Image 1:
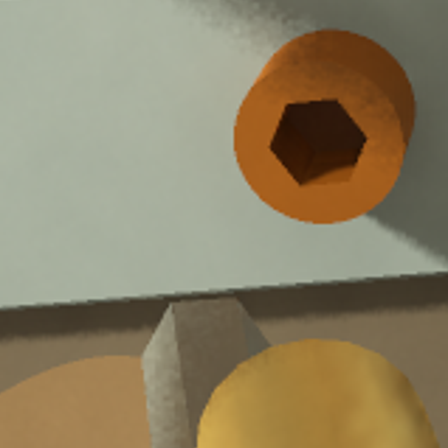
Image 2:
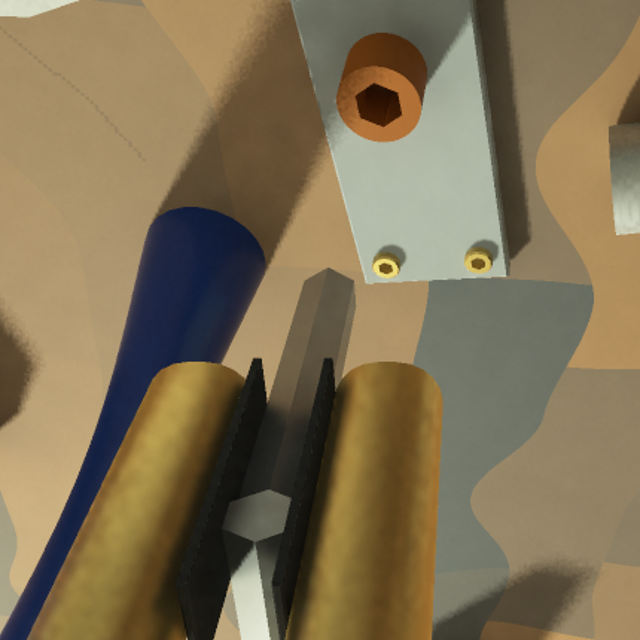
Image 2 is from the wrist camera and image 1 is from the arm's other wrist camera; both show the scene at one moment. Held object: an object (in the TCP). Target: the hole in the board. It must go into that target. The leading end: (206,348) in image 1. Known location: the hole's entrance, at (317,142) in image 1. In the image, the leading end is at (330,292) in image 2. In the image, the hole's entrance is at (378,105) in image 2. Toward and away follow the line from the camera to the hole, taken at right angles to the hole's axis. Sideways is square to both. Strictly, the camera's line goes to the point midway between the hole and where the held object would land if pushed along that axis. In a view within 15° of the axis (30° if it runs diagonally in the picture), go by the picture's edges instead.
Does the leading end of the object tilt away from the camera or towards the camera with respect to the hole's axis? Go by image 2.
Away
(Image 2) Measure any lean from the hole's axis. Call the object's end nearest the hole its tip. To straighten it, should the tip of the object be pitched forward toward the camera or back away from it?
The tip should be pitched forward toward the camera.
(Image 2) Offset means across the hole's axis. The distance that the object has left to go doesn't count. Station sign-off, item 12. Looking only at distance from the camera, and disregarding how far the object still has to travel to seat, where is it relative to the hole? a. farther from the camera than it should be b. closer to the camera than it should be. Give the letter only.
a
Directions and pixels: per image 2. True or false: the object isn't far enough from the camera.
False
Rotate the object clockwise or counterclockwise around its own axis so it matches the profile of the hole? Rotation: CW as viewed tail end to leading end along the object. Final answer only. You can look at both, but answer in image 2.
Counterclockwise
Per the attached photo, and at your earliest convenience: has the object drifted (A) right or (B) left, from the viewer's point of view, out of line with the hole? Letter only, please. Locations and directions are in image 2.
B
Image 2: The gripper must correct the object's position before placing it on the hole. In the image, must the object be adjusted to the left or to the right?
To the right
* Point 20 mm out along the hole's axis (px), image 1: (279,224)
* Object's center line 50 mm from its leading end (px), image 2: (273,520)
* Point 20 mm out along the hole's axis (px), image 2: (361,179)
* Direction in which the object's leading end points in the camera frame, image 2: [0.00, -0.57, 0.82]
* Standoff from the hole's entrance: 45 mm
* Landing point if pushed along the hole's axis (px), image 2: (373,108)
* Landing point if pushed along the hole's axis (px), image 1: (310,132)
